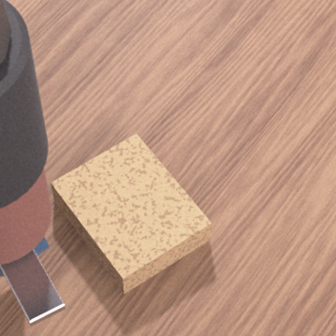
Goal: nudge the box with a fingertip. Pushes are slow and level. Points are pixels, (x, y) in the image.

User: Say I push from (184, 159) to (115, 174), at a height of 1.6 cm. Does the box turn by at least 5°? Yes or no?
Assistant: Yes
